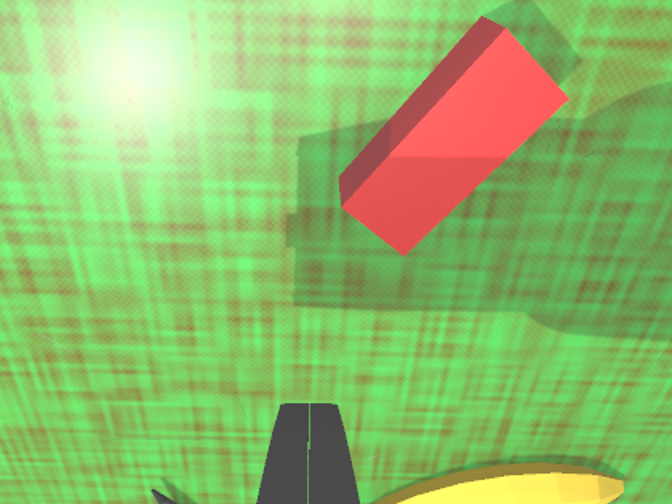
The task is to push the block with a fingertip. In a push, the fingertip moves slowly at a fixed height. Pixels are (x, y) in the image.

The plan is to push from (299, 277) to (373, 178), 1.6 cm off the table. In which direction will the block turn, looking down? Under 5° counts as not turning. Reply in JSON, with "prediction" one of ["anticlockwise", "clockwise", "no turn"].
{"prediction": "clockwise"}
